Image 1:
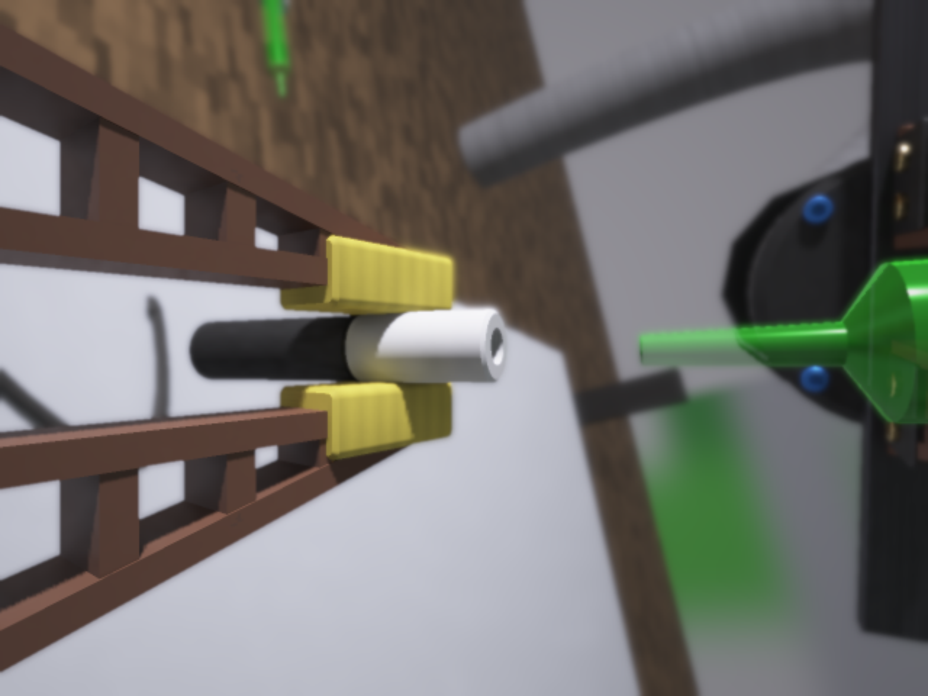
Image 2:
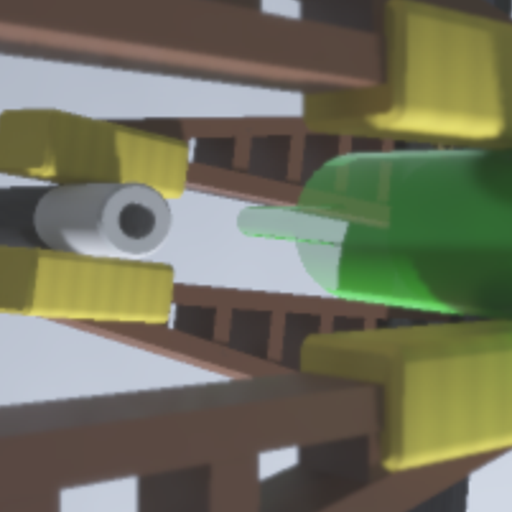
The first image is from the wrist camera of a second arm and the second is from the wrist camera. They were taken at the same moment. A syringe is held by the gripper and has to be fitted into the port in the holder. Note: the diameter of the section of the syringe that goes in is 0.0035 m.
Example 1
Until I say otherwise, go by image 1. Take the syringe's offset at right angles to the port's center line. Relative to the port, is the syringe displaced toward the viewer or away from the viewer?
Toward the viewer

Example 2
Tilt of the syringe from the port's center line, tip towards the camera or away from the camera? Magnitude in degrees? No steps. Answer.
2 deg towards

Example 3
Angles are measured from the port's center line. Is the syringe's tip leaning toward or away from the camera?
It's leaning toward the camera.

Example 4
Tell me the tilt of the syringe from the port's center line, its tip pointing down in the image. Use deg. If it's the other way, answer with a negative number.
+1

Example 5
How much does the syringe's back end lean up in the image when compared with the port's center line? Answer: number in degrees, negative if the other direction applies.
+1
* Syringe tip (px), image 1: (640, 350)
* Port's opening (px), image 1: (497, 346)
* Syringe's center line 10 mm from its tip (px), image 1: (766, 346)
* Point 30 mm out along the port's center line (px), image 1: (827, 340)
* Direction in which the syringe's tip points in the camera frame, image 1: [-0.93, 0.03, 0.36]
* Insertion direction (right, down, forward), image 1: [-0.92, 0.01, 0.39]
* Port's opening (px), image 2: (137, 220)
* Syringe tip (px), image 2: (250, 221)
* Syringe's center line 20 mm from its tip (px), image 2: (370, 227)
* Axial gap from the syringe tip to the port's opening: 15 mm
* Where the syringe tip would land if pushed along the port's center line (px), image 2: (175, 219)
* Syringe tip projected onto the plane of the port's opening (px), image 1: (483, 352)
